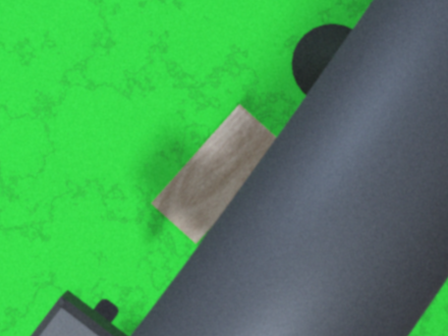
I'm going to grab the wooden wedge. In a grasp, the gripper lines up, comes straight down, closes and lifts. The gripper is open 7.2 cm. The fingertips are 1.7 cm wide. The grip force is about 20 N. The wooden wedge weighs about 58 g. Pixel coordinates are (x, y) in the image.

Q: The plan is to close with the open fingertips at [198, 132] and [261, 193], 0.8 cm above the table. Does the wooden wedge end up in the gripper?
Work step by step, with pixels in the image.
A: Way in: clear.
The fingers overlap it by 1.7 cm from their tips.
Width at the pads: 4.9 cm
Once gripped, the pads press on it head-on.
Weight: about 58 g
Center of mass: [229, 161], 0.0 cm horizontally from the middle of where it's gripped
The pads can hold that.
Answer: Yes
